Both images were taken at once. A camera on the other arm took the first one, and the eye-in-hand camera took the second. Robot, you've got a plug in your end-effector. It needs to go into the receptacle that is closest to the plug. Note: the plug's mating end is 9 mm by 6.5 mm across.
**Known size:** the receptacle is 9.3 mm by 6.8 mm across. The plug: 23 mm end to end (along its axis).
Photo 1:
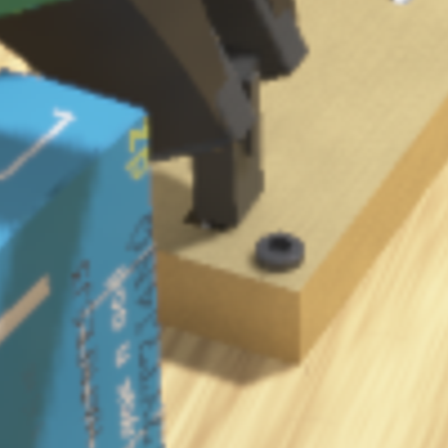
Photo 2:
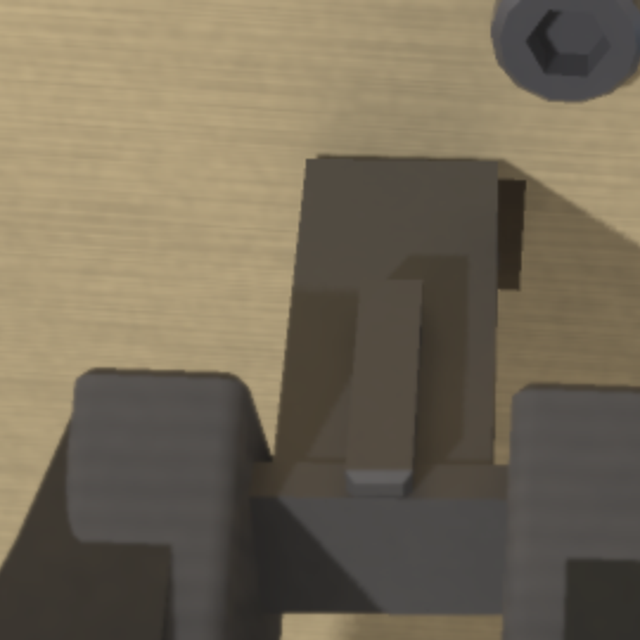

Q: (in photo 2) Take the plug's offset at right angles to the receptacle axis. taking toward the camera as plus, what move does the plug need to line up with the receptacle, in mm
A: -1.2 mm
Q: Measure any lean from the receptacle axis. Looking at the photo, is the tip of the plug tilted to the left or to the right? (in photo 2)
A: To the left.
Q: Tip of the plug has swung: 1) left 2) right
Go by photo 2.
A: 1
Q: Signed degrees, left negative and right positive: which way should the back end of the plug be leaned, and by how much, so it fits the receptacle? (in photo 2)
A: -2°
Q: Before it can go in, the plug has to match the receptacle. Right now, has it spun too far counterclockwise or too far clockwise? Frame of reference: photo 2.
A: counterclockwise
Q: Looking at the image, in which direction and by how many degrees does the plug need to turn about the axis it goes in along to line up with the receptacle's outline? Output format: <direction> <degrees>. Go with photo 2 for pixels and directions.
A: clockwise 2
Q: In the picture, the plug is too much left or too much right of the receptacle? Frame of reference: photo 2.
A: Too much left
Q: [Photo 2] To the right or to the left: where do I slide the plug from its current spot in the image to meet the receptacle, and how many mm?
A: To the right, 1.2 mm
